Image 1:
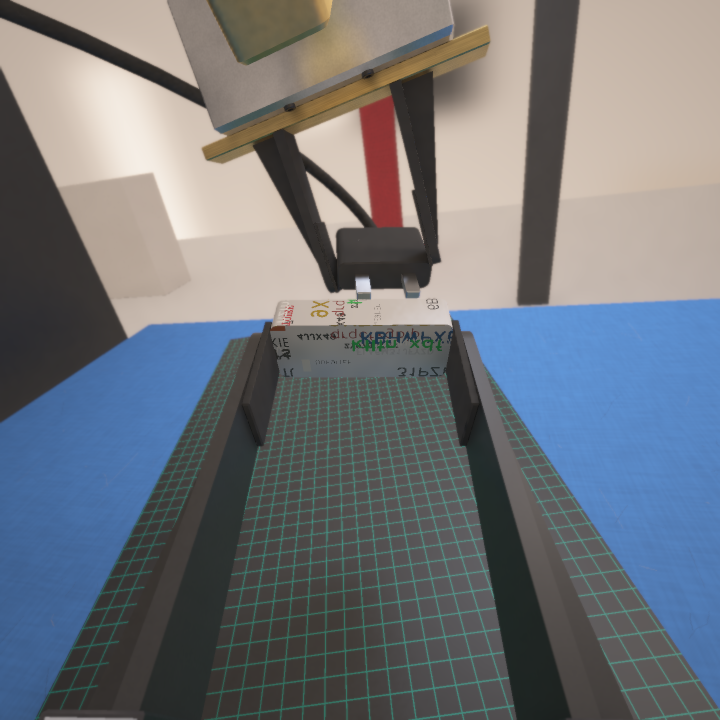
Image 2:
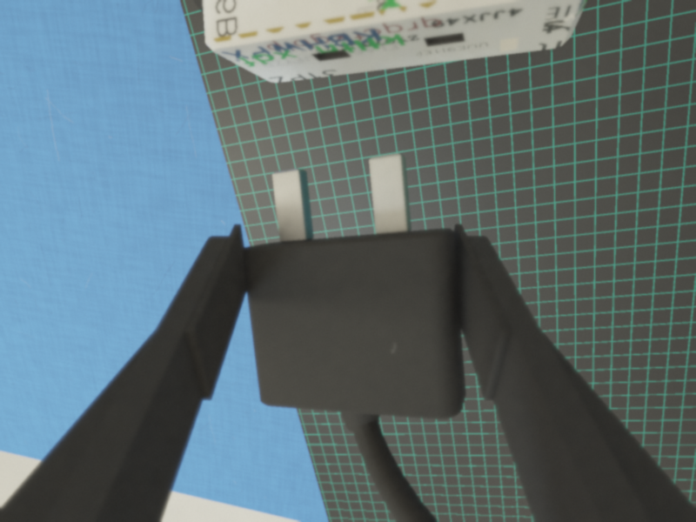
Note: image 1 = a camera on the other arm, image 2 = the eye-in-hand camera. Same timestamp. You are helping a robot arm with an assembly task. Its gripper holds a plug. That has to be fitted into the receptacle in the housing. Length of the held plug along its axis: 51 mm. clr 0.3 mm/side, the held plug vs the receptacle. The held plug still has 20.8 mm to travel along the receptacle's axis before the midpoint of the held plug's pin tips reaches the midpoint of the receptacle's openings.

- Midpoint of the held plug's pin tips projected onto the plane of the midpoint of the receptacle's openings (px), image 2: (333,57)
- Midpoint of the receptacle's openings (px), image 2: (385,48)
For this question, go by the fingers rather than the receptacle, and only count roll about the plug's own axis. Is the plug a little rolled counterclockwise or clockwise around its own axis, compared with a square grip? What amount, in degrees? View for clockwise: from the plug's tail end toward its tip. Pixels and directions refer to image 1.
21.1° counterclockwise
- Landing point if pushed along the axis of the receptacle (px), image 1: (390,326)
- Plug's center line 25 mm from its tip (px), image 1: (382,265)
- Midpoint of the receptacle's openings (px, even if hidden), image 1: (363,323)
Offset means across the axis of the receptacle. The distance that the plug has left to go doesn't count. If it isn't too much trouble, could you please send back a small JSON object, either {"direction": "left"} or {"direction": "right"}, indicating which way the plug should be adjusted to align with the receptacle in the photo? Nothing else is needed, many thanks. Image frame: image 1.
{"direction": "left"}
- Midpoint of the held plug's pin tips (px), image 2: (336,163)
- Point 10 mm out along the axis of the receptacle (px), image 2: (386,102)
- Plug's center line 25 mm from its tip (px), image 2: (348,282)
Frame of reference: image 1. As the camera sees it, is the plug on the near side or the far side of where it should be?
the far side
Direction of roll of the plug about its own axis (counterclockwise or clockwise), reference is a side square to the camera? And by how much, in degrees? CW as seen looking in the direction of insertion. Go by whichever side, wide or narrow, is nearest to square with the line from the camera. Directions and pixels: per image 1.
13.3° counterclockwise
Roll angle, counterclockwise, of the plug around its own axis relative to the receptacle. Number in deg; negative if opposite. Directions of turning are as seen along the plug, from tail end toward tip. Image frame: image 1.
2.4
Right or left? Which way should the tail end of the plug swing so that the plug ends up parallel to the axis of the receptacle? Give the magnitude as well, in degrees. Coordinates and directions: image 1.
4.6° right
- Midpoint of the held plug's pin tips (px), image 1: (388,295)
